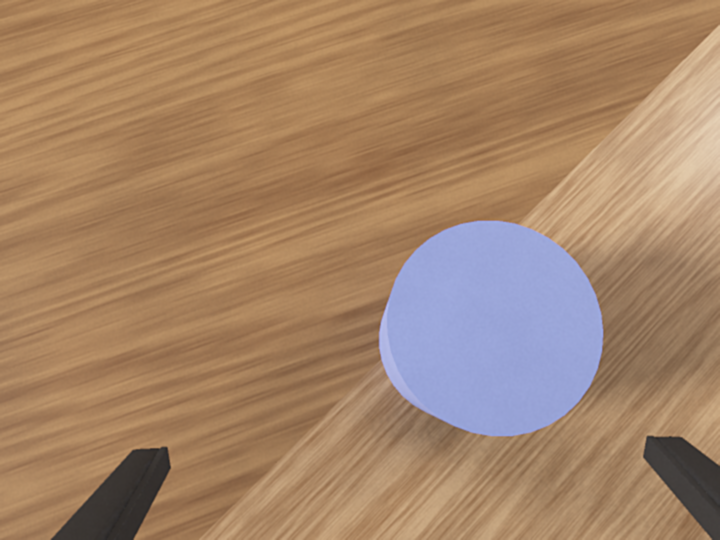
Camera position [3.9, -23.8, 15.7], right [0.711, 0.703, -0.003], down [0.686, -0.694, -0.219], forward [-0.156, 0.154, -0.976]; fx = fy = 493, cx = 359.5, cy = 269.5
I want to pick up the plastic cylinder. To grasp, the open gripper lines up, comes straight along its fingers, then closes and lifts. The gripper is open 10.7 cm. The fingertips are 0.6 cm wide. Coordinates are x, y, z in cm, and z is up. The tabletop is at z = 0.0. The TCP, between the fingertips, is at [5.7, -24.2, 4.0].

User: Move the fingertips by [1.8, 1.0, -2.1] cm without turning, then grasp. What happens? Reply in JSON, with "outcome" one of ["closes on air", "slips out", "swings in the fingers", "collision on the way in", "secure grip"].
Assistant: {"outcome": "closes on air"}

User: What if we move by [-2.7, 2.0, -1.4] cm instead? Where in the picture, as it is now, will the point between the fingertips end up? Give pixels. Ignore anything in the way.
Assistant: [380, 311]
